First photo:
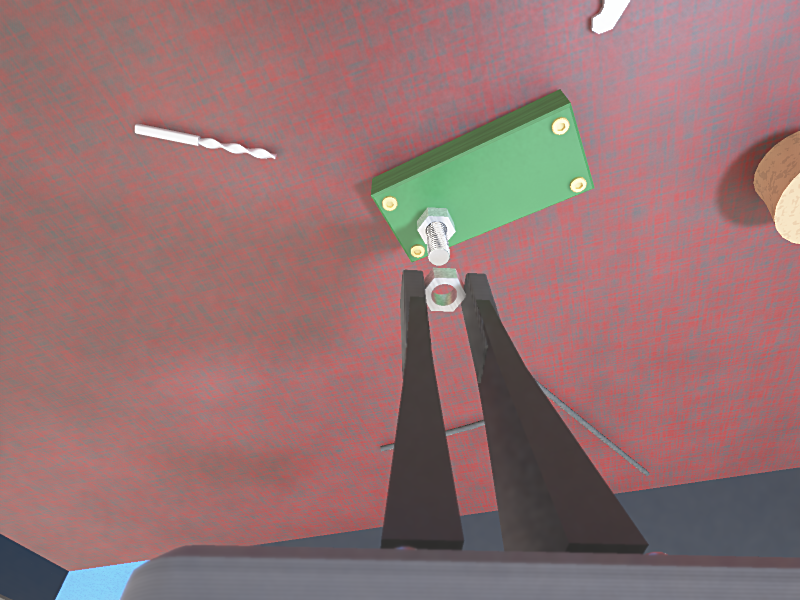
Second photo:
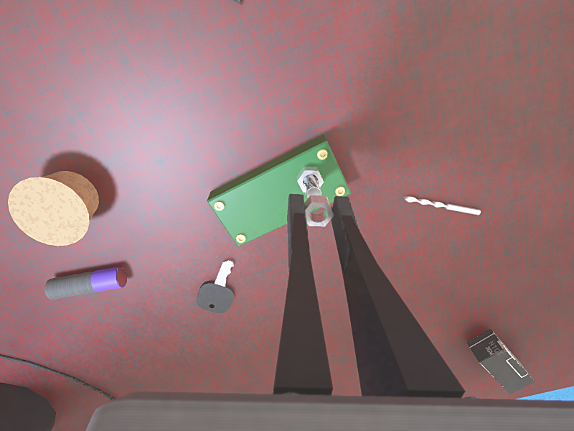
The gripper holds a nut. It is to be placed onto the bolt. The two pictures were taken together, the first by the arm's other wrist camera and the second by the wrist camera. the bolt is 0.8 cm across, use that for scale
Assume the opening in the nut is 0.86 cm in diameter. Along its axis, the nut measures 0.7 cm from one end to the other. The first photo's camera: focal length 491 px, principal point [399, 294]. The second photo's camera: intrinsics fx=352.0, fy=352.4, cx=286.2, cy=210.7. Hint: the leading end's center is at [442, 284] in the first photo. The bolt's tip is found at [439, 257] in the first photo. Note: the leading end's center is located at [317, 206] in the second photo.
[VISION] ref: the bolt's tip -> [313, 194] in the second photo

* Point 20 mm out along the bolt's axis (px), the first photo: [442, 292]
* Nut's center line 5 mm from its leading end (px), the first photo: [443, 292]
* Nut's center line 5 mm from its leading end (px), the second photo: [317, 212]
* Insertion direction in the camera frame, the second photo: [-0.04, -0.44, 0.90]
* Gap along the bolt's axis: 15 mm
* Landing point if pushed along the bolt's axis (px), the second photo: [313, 194]
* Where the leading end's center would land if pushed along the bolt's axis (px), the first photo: [439, 257]

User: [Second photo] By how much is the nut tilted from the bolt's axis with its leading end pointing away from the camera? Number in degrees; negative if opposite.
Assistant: -6

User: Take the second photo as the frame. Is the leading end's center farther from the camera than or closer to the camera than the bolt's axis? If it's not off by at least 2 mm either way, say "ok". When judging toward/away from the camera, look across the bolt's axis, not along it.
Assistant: ok

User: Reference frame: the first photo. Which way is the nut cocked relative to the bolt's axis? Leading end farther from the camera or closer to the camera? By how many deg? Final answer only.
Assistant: Farther, 7°

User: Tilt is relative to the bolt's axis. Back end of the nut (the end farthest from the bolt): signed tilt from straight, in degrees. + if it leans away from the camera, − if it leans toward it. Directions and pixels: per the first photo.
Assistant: -7°
